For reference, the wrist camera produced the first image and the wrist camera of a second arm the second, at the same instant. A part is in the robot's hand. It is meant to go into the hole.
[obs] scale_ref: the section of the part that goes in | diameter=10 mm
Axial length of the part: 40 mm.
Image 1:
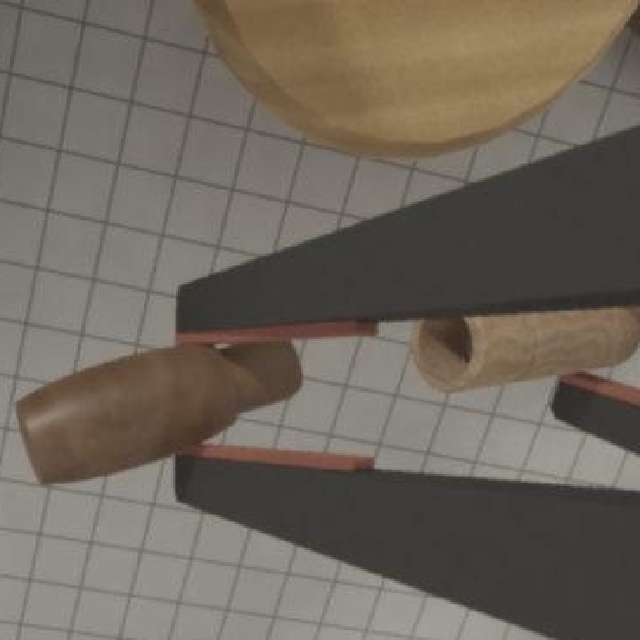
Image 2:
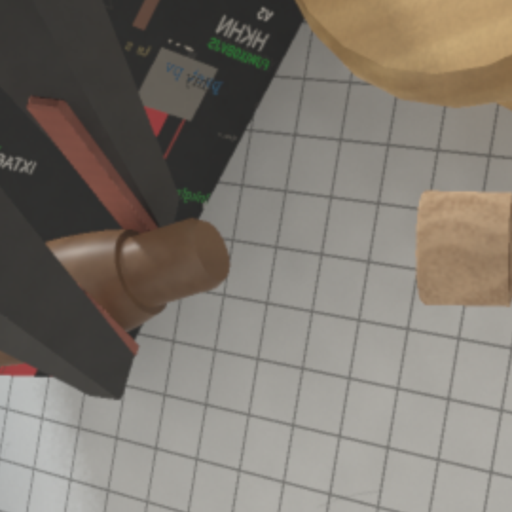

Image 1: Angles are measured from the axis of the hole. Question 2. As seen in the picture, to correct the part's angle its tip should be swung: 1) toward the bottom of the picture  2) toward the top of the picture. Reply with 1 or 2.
1
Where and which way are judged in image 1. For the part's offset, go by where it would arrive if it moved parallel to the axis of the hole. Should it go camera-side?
Yes.
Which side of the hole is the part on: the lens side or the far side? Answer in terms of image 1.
the far side
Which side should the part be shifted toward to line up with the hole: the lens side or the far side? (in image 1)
the lens side
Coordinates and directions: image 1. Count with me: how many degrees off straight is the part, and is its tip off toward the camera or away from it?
19 degrees, toward the camera.
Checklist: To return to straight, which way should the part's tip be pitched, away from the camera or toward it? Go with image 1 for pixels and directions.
The tip should be pitched 19° away from the camera.
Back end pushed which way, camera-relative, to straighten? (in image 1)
Toward the camera.
